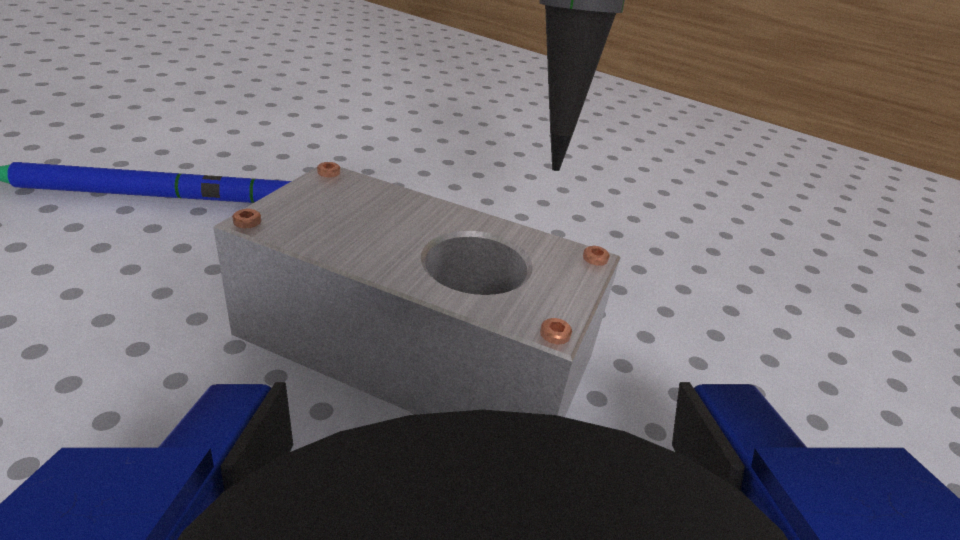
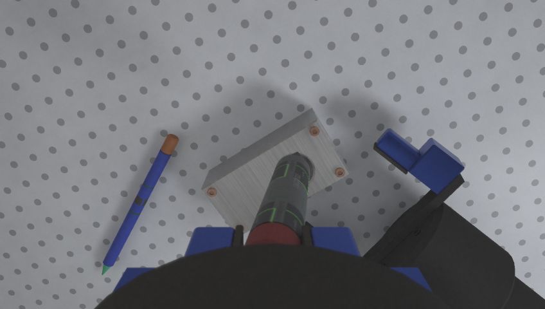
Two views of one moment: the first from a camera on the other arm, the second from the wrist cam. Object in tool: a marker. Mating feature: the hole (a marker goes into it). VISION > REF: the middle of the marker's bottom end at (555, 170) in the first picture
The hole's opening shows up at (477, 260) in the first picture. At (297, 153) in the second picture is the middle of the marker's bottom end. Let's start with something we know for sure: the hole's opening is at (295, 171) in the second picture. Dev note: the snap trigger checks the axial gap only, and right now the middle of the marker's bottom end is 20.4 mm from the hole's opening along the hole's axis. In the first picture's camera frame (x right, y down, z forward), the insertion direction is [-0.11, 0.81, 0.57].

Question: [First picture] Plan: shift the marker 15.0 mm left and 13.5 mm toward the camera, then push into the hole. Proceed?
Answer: No. Swing the marker's back end 2 degrees right and 8 degrees toward the camera, pivoting on its leading end. Then make that move, and guide it straight in.
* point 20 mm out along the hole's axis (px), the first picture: (486, 186)
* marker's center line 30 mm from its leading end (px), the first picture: (576, 36)
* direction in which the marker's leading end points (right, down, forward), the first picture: [-0.09, 0.89, 0.45]
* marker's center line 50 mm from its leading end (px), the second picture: (290, 180)
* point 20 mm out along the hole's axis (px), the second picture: (296, 184)
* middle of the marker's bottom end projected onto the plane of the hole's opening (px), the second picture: (295, 142)
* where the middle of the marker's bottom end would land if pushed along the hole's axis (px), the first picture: (541, 241)
